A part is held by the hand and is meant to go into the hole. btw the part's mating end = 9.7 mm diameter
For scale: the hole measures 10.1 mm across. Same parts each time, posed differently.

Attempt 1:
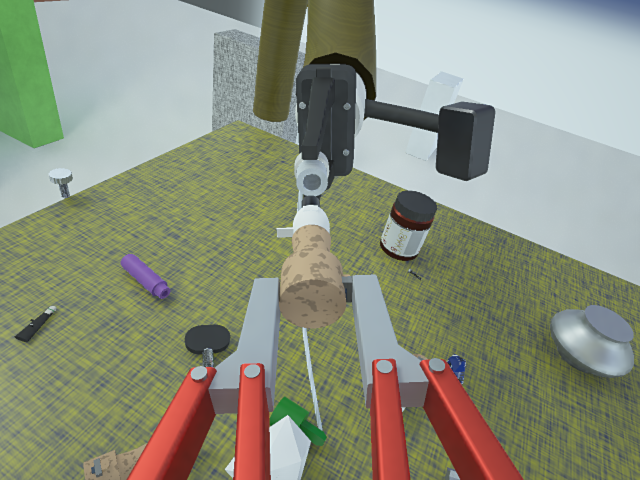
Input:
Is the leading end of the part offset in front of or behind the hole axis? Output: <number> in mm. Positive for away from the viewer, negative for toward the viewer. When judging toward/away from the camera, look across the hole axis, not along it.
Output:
1
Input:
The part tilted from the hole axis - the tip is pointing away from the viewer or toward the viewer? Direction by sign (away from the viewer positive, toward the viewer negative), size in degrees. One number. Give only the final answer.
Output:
0
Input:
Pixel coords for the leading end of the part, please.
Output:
(310, 203)

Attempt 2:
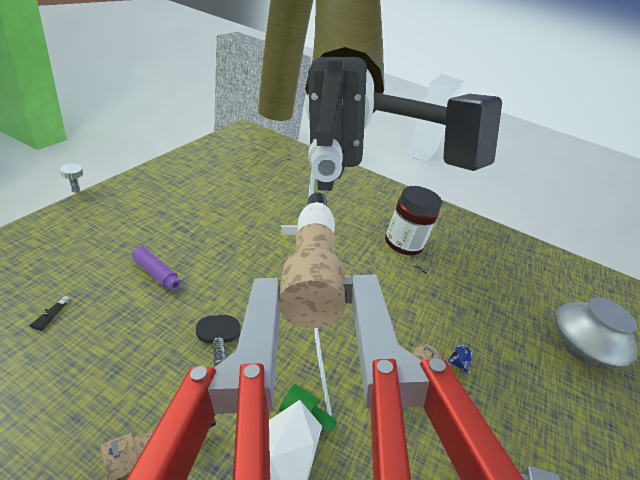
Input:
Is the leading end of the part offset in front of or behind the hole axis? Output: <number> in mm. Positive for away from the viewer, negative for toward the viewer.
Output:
3
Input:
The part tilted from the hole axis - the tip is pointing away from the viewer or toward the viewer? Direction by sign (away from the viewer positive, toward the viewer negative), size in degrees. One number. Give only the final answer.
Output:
-2
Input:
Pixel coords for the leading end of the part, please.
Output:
(317, 200)

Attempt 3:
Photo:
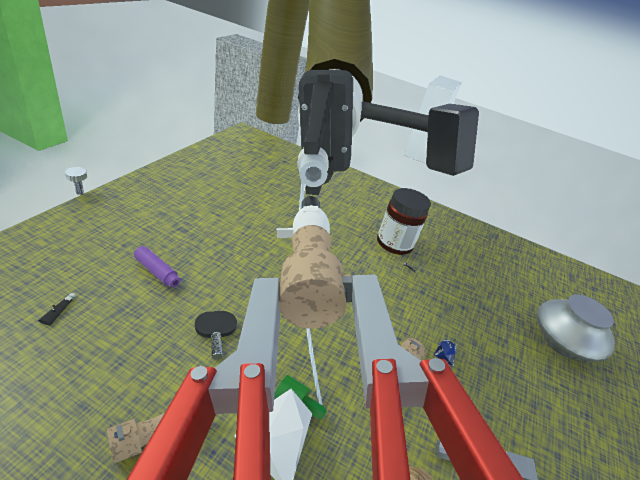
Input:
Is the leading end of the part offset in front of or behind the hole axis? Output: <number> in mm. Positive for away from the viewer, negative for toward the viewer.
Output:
-8
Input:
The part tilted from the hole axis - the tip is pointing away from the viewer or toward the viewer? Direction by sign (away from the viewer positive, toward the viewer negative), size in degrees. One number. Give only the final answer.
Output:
0
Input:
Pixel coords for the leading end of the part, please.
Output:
(310, 203)

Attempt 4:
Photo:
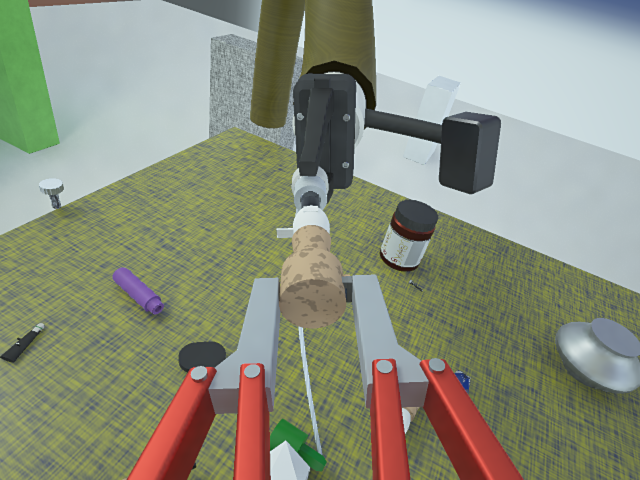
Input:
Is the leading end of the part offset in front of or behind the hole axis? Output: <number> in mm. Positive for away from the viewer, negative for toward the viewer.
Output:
0
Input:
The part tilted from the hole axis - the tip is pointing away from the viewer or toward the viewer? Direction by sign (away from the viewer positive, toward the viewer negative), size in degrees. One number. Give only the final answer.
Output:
0
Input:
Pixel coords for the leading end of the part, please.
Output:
(310, 203)

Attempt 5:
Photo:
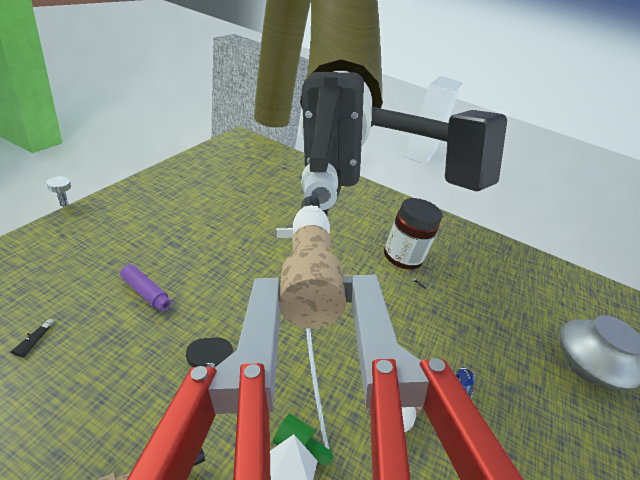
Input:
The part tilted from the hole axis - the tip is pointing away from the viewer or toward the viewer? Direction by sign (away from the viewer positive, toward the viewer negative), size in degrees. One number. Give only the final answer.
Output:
0
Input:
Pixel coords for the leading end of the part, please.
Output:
(310, 203)

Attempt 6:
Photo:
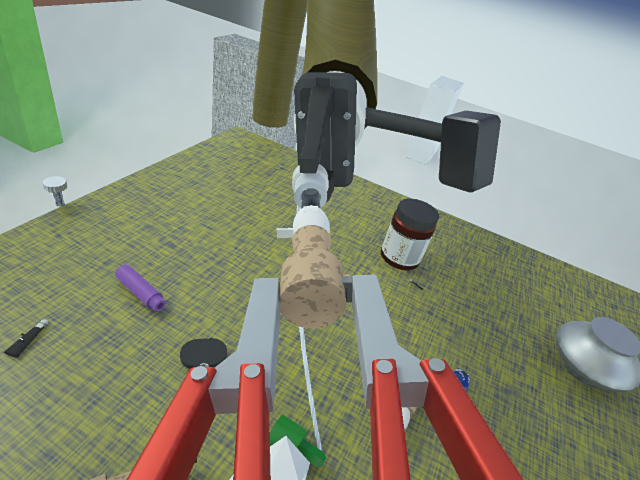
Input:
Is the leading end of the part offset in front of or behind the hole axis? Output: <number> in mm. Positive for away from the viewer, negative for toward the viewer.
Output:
0
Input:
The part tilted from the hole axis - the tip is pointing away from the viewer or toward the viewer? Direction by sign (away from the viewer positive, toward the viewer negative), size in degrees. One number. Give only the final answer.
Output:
0
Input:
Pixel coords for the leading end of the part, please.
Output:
(310, 203)

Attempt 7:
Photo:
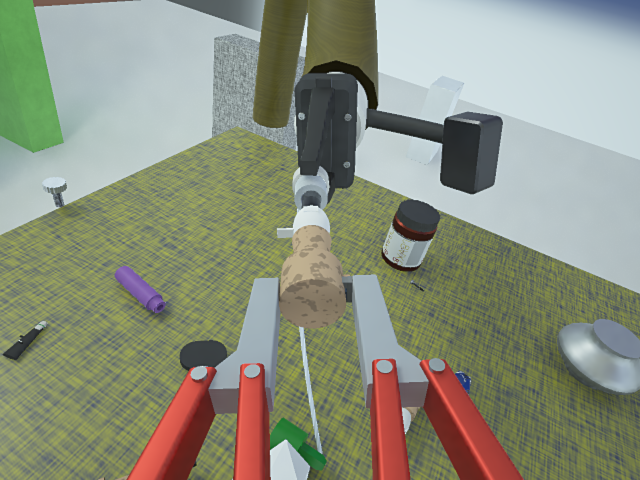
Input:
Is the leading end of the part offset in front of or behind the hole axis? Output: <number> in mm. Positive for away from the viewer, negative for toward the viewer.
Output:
0
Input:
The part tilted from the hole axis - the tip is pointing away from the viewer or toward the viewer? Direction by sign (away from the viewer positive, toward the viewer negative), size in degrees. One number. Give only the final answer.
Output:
0
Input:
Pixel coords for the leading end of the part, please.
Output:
(311, 203)

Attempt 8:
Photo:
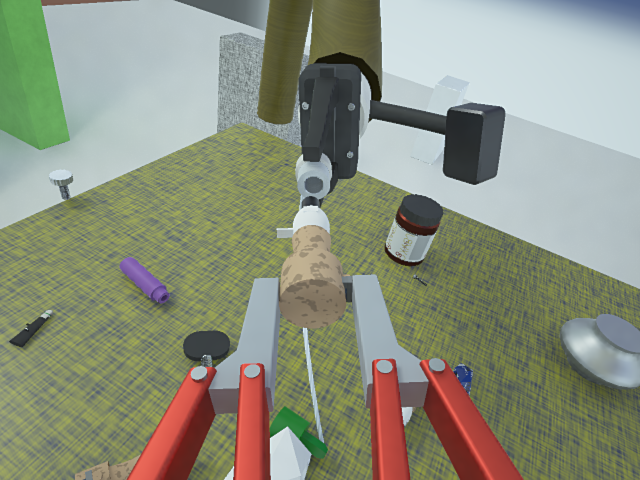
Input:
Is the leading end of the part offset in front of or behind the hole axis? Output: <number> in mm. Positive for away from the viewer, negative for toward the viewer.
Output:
5
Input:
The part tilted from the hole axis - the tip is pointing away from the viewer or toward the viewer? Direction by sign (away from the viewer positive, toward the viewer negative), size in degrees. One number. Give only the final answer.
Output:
0
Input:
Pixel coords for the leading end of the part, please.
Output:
(310, 203)
